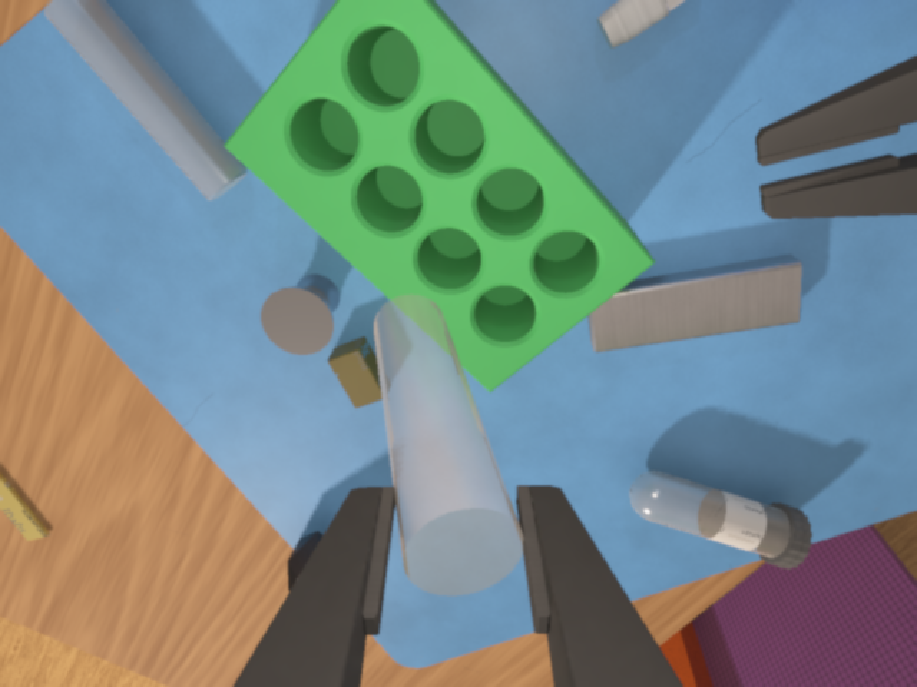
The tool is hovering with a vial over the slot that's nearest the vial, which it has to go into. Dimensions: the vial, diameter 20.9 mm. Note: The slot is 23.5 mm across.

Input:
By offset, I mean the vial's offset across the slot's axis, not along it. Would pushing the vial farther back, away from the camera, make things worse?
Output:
Yes
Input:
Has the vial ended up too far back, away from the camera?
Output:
Yes
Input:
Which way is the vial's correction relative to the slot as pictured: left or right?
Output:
Right
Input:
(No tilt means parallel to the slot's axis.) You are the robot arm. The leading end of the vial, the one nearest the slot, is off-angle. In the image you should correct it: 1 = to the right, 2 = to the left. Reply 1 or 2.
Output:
1
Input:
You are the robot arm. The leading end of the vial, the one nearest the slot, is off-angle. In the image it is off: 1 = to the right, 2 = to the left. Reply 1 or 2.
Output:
2
